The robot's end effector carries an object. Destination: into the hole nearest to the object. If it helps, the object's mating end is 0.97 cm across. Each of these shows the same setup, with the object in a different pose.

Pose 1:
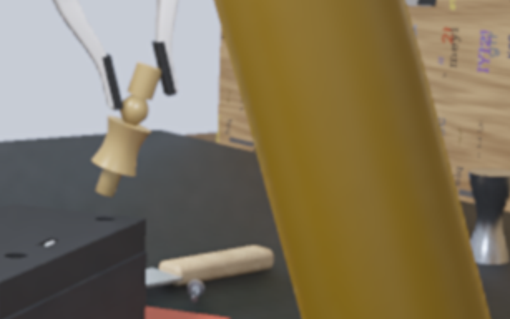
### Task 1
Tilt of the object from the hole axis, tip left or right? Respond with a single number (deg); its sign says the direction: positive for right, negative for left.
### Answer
-19
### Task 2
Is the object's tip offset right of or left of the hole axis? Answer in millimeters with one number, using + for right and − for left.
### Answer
-0.5
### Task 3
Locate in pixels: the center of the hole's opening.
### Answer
(105, 218)
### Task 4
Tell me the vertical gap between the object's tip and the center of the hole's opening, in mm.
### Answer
12.3 mm

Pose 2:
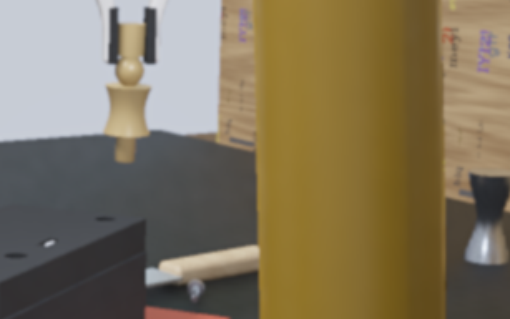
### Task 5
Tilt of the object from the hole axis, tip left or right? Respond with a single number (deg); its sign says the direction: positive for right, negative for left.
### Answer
-2
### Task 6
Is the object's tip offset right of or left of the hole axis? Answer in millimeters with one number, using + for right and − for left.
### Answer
9.4
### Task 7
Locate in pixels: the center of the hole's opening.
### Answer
(105, 218)
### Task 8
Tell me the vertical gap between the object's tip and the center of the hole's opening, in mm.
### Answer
30.2 mm
